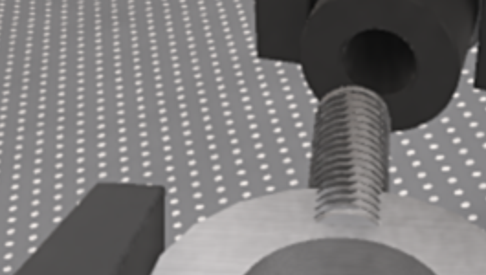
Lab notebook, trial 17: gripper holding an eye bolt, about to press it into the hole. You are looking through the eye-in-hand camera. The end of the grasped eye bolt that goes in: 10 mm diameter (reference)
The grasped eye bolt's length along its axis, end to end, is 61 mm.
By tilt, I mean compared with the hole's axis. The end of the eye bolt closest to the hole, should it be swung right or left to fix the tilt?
It should be swung right.
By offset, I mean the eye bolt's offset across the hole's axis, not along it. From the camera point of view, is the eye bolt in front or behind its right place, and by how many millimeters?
Behind, 2.4 mm
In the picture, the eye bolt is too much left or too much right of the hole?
Too much left
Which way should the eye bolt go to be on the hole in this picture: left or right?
right
